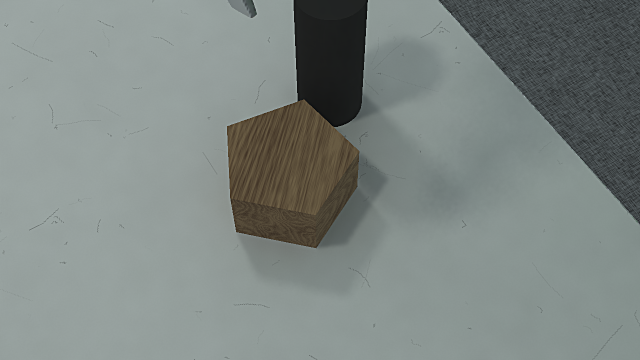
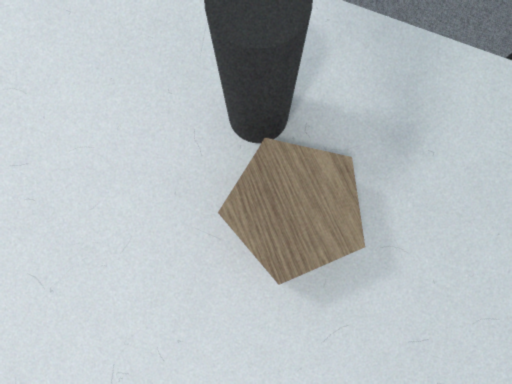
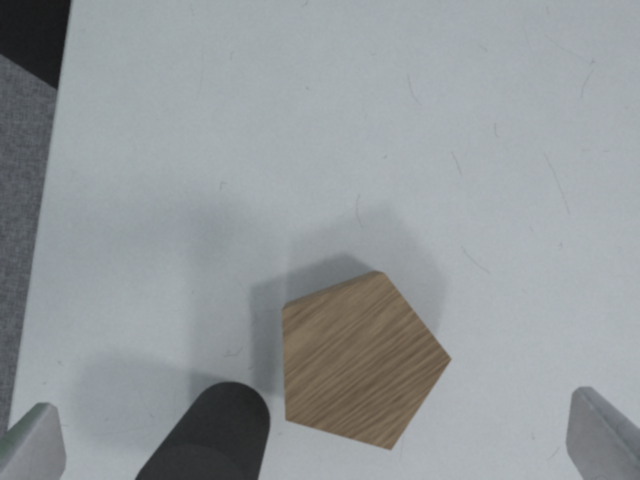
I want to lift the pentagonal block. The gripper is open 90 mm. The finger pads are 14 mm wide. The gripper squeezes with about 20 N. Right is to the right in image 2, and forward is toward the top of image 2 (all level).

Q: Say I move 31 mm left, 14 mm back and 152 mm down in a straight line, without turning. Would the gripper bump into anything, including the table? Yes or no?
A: Yes
